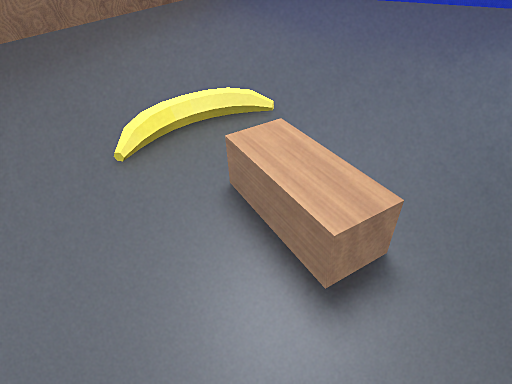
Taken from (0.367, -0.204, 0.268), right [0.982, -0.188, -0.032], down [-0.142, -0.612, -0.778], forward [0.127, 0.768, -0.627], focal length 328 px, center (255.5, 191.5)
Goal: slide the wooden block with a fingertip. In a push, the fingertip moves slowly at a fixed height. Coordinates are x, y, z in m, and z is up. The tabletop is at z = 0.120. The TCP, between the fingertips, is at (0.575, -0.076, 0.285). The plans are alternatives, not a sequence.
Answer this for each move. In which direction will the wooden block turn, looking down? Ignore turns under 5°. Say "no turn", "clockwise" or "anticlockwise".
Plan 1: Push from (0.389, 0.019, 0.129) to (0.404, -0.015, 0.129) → no turn
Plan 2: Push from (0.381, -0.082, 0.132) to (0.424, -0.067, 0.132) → anticlockwise
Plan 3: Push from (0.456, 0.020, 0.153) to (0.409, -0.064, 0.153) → anticlockwise
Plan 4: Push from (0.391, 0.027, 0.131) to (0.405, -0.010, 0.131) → no turn
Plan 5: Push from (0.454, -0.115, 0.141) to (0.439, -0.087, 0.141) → no turn
